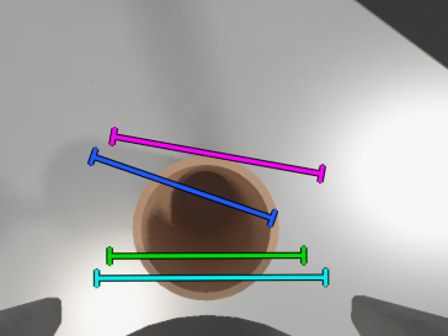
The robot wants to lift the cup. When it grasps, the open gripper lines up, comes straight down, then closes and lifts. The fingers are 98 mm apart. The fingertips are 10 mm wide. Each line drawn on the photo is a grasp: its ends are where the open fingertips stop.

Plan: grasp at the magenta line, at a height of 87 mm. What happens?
It slips out as the fingers close.
